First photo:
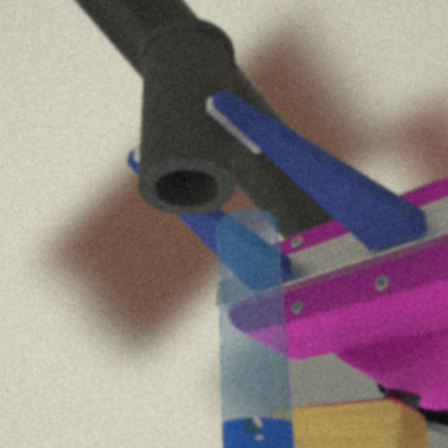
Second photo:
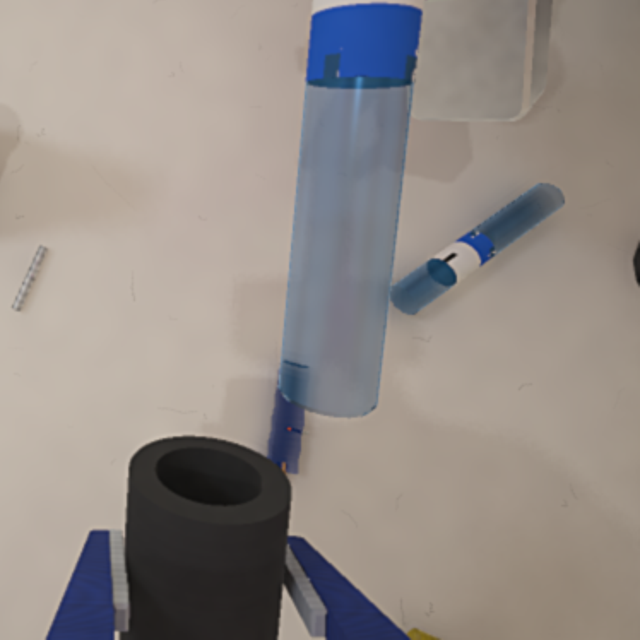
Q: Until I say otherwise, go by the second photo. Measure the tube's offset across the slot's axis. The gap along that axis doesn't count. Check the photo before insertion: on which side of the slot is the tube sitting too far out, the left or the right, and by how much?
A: The right, 17.4 mm
